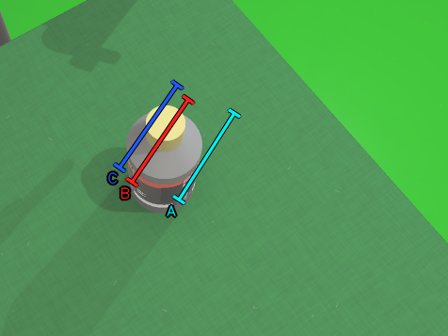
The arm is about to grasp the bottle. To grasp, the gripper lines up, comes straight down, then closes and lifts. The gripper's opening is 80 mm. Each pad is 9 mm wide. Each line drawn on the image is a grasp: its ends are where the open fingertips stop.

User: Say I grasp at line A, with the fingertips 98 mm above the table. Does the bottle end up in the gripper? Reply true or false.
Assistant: false
